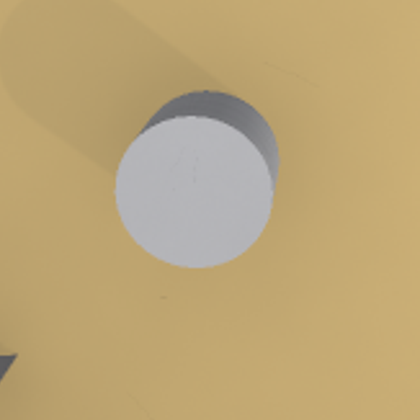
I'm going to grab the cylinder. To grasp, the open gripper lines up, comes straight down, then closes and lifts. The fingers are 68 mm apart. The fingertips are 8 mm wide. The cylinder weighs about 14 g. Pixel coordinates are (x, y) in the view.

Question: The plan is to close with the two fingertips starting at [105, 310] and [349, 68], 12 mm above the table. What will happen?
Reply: It's held firmly, and lifts cleanly.
